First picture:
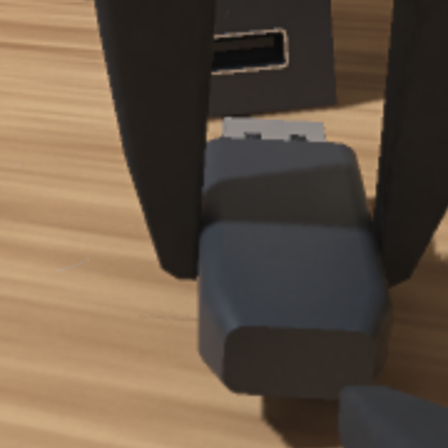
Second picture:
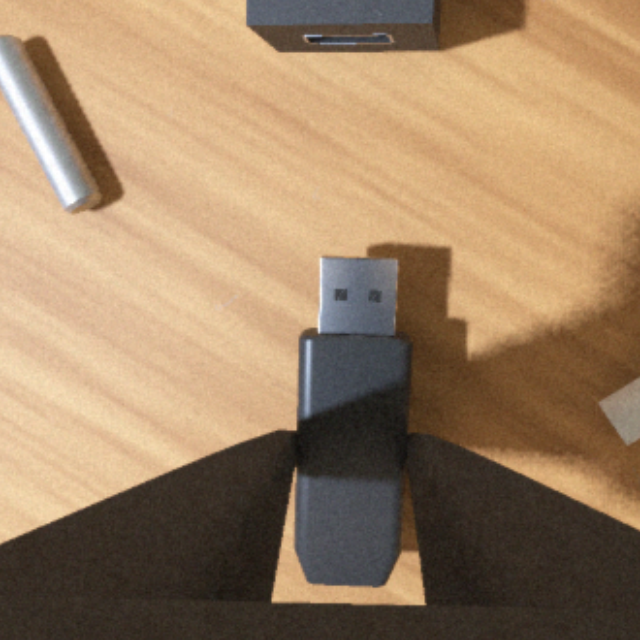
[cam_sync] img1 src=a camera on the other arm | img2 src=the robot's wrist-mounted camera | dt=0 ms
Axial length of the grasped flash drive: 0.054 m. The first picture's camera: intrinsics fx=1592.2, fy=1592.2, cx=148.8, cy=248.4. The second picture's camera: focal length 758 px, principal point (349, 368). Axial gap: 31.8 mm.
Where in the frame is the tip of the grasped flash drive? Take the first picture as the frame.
(272, 136)

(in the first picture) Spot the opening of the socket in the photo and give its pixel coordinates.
(240, 52)

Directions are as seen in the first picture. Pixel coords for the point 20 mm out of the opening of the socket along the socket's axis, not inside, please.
(246, 104)

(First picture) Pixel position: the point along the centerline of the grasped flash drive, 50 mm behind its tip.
(296, 343)

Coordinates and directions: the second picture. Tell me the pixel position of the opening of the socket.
(348, 39)

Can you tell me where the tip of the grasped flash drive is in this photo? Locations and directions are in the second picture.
(359, 257)

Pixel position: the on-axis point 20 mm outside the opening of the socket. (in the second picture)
(345, 178)

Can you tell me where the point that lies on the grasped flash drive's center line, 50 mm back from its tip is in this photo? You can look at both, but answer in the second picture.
(347, 556)

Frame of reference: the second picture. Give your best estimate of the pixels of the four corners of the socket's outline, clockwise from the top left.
(303, 35), (388, 34), (391, 42), (310, 43)

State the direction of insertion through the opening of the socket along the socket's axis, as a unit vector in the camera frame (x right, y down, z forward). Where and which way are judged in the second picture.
[0.02, -0.98, -0.20]

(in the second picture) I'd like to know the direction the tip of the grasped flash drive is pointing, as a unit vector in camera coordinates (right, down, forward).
[0.04, -0.98, -0.20]

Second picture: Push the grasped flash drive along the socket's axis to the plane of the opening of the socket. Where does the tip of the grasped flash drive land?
(365, 38)

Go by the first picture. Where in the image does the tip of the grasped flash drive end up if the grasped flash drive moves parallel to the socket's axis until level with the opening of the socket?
(258, 48)

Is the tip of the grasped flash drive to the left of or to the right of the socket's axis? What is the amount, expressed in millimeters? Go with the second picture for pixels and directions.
right, 2.5 mm

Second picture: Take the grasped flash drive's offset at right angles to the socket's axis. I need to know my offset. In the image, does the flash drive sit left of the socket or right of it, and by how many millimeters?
Right of it, 2.5 mm

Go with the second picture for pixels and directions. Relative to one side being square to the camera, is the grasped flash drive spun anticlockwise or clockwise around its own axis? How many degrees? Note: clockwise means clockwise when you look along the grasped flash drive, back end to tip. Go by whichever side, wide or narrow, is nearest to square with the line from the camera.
clockwise, 0.3°

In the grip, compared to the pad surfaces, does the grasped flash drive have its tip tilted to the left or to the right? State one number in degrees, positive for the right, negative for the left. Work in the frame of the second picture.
1.1

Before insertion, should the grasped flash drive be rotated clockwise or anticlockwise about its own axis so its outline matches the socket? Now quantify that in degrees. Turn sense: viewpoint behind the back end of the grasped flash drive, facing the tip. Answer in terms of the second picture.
anticlockwise, 8.7°

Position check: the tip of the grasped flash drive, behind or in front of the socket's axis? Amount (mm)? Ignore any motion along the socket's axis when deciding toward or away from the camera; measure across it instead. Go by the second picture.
in front, 0.7 mm

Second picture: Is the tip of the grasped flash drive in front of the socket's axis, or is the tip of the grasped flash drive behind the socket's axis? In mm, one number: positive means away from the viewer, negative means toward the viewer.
-0.7
